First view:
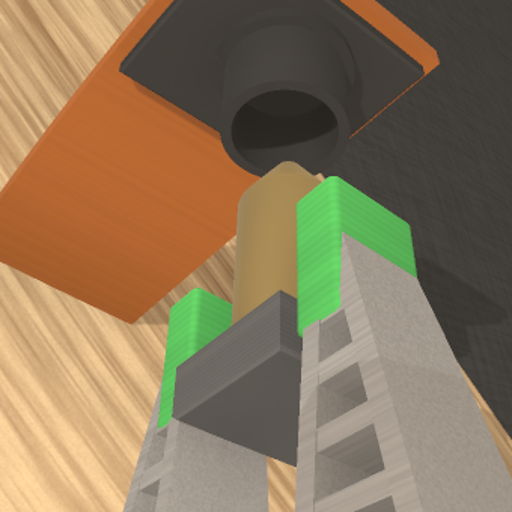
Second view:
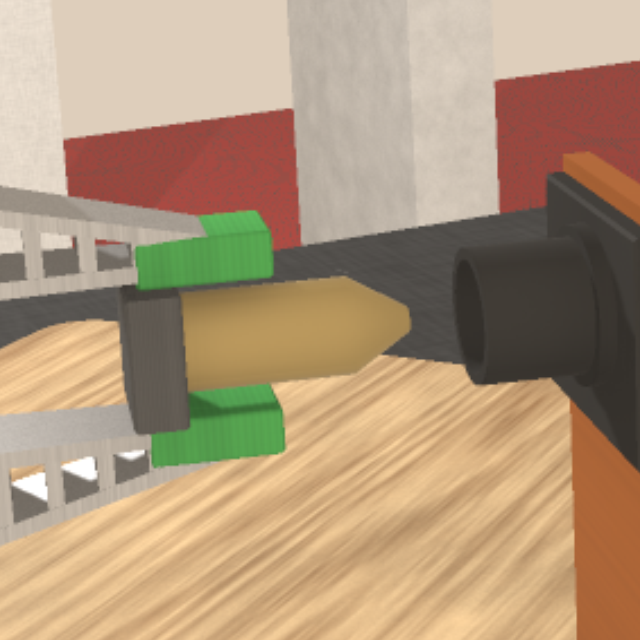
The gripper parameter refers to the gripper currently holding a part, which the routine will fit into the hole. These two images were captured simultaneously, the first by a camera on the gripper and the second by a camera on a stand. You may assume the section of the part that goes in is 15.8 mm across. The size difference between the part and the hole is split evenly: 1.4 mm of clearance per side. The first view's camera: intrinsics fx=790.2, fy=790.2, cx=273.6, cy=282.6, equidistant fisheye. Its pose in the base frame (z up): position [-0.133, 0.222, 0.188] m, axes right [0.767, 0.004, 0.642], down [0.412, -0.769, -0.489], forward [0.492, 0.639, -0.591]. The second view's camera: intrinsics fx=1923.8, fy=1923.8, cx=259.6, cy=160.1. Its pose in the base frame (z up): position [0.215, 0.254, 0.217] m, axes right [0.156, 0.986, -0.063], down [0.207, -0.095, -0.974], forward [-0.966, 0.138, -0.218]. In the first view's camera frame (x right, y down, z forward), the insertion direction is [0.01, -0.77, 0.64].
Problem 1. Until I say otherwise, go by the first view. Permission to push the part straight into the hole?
Yes. It's lined up and straight, so push it straight in.

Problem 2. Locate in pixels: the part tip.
[288, 170]

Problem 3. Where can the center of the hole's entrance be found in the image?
[284, 133]

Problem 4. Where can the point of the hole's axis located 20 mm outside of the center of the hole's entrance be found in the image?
[285, 214]

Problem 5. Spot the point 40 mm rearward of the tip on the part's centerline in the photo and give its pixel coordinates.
[289, 377]

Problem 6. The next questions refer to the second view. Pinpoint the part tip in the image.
[407, 319]

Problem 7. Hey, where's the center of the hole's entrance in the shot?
[469, 316]

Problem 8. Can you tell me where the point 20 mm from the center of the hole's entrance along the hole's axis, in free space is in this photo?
[348, 329]

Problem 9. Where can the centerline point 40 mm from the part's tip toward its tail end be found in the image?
[161, 344]

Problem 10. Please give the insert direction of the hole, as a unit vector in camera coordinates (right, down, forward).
[0.99, -0.09, 0.13]

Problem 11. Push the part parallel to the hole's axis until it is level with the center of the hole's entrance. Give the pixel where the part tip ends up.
[469, 312]

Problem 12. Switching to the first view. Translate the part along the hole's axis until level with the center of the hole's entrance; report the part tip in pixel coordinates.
[288, 131]
